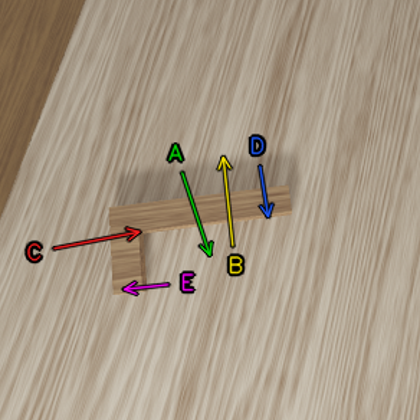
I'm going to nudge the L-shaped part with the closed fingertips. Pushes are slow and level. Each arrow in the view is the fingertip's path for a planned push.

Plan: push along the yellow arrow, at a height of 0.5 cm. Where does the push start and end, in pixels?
From [232, 245] to [223, 157]

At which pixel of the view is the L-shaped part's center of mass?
[184, 223]

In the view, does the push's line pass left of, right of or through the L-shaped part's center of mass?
Right of it

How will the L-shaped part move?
It slides, and turns counterclockwise by about 45° (seen from above).
